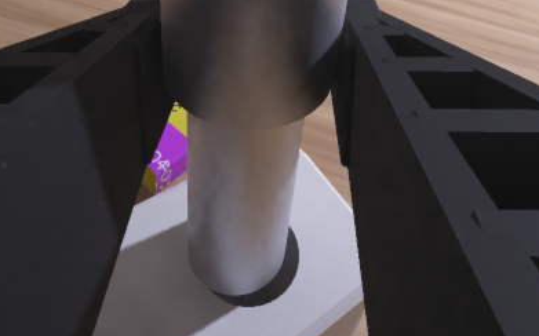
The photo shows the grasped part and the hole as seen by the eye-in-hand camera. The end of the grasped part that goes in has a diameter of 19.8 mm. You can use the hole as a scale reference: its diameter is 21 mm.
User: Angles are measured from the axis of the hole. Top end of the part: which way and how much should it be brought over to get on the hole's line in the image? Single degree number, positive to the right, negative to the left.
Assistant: 4°
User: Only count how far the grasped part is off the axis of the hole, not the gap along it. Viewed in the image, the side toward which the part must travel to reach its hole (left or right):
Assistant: Right
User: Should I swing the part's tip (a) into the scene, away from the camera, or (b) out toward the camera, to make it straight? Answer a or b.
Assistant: a
